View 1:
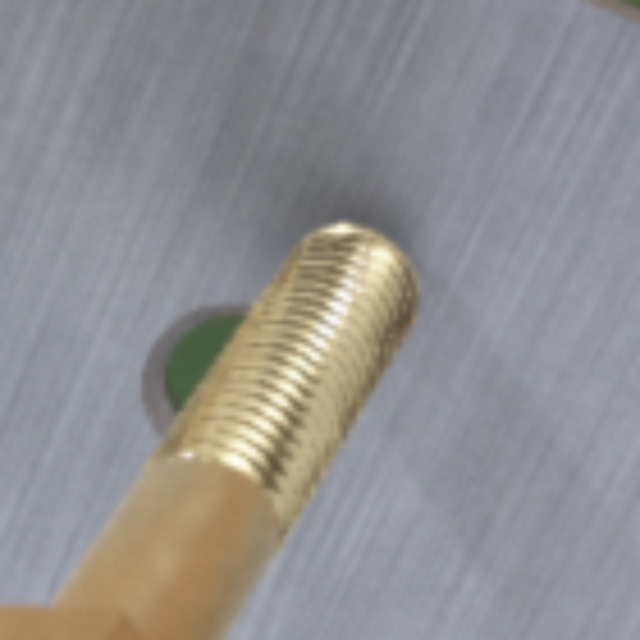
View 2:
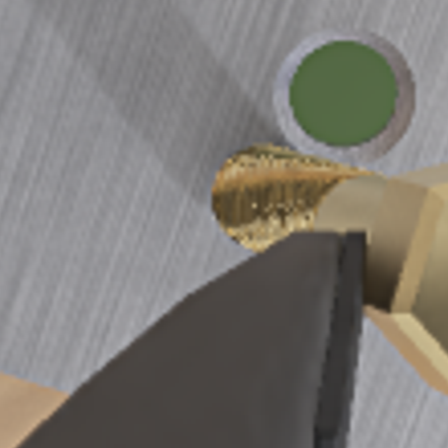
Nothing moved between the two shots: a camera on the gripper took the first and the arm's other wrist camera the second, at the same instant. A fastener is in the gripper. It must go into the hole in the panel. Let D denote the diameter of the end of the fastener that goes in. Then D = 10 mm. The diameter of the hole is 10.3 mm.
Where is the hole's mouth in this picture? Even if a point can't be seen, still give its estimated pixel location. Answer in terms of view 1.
x=234, y=390
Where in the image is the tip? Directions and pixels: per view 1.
x=354, y=286
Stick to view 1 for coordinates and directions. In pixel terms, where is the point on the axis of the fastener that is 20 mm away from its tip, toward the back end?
x=264, y=427
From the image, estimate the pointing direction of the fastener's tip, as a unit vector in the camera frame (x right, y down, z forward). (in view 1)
[0.37, -0.53, 0.76]
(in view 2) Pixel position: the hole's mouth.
x=345, y=97
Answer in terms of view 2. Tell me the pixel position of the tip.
x=260, y=196
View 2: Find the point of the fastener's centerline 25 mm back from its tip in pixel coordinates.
x=342, y=224
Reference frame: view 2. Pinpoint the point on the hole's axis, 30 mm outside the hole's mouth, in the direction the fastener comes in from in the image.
x=372, y=161
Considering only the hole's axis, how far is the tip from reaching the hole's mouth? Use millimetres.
1.3 mm
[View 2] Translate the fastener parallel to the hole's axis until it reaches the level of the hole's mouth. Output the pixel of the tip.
x=259, y=193
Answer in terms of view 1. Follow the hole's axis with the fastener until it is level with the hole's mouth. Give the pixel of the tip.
x=355, y=279
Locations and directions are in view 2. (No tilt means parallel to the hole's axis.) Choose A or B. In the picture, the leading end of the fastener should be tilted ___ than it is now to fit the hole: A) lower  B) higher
B
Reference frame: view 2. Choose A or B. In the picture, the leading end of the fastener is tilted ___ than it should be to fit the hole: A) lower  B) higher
A
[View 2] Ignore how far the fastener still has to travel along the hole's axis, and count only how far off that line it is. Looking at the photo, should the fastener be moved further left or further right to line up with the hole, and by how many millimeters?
Further right, 8.2 mm
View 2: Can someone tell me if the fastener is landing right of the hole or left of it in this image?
It's landing left of it.
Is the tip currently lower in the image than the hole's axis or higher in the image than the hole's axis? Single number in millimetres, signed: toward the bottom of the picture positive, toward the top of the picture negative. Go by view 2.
9.0
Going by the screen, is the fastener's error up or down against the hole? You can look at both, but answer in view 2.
The error is down on the screen.
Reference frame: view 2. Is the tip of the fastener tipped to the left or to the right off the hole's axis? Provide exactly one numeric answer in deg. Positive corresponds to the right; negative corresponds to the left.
-14
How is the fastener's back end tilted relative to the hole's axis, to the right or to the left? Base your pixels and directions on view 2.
Right
